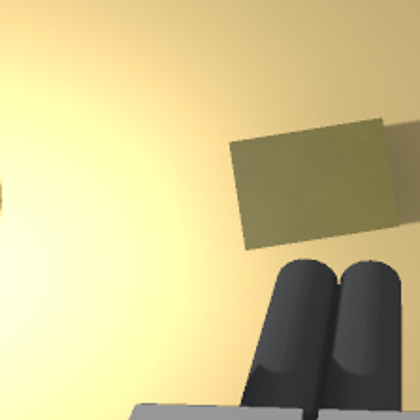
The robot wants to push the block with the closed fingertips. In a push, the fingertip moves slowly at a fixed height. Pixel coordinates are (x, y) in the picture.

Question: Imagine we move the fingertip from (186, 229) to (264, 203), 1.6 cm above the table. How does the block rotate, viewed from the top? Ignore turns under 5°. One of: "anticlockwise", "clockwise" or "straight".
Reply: straight
